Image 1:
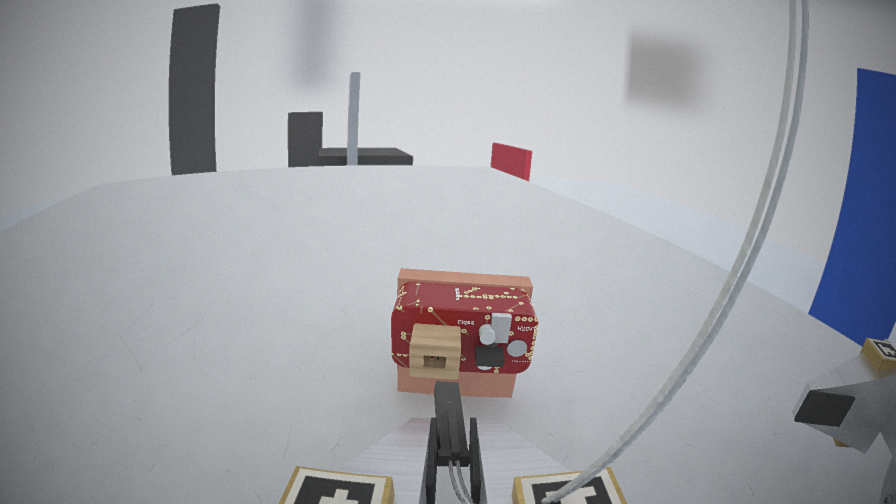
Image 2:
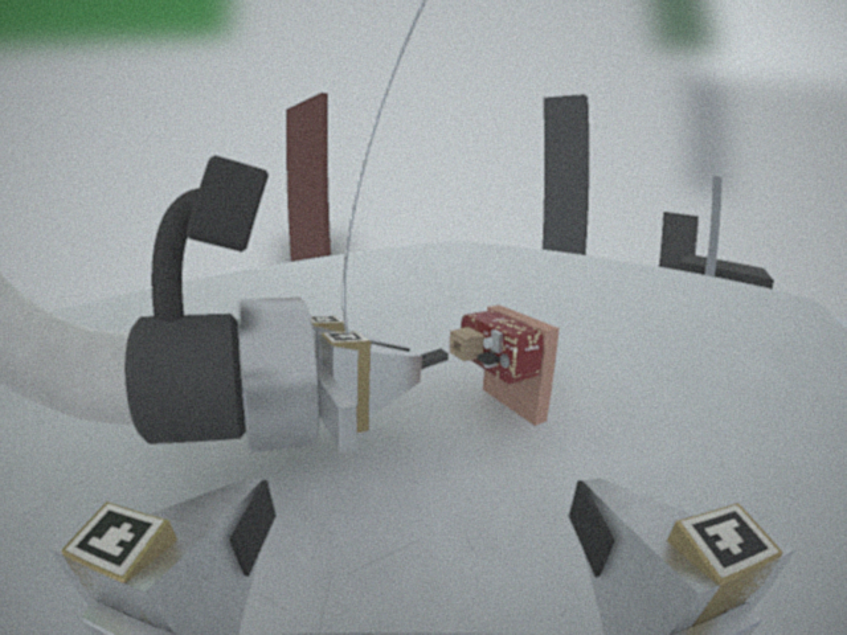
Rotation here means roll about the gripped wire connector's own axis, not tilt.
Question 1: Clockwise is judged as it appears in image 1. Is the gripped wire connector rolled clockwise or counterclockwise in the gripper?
Clockwise
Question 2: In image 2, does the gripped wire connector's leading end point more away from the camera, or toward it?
Away
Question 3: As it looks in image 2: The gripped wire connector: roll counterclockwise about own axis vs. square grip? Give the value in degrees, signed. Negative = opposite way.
-9
